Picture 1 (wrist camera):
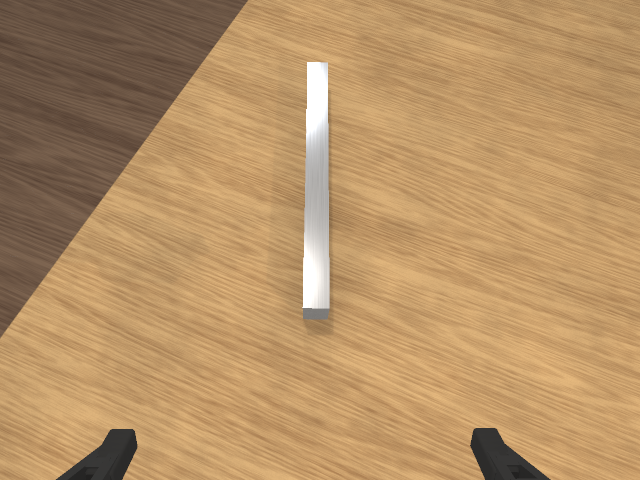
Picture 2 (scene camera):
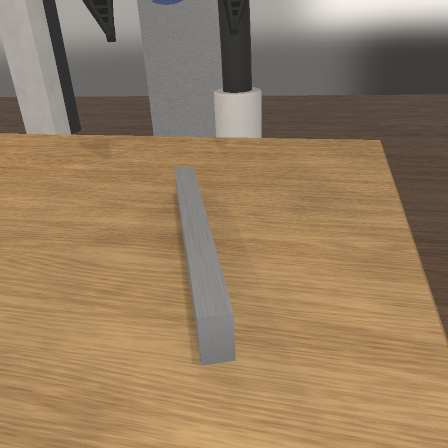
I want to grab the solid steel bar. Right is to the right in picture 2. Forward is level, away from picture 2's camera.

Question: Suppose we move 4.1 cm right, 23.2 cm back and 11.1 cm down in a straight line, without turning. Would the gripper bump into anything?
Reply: No
